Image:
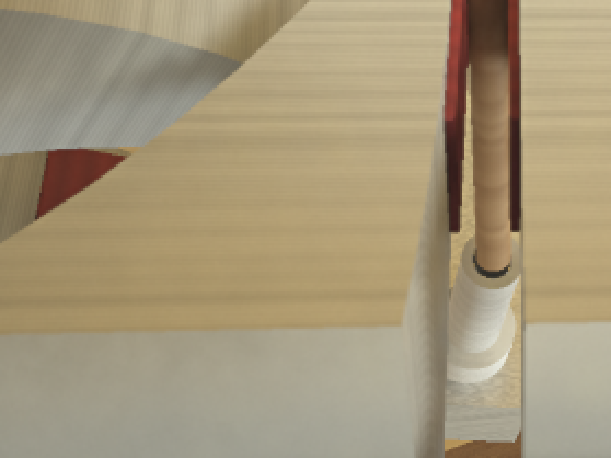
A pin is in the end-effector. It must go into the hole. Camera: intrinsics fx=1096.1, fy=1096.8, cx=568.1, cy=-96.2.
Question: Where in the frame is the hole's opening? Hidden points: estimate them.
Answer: x=492, y=259
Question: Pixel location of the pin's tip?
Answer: x=493, y=255
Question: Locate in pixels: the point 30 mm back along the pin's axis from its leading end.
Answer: x=489, y=67
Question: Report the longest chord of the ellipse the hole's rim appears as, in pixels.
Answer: 38 px
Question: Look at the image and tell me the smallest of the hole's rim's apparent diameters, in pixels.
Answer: 36 px
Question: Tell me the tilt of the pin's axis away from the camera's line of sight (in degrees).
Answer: 37°
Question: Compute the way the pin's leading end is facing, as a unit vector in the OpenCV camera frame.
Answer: [-0.03, 0.82, 0.57]
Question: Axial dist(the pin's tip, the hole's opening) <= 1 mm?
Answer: Yes
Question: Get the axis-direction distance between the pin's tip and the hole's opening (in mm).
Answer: 0.6 mm
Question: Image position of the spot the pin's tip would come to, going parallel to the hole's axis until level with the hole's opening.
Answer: x=493, y=258
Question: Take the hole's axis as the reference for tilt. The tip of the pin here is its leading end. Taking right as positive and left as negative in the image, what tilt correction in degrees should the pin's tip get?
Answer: -11°
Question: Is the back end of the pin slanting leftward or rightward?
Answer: It slants leftward.
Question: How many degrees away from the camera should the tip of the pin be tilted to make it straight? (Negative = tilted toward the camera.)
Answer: 9°
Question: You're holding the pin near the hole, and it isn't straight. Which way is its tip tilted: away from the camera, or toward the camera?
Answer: toward
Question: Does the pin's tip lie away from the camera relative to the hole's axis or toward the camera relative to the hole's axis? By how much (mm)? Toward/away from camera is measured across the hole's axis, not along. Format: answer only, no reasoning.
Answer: Away, 0.2 mm
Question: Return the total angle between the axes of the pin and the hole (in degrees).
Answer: 14°
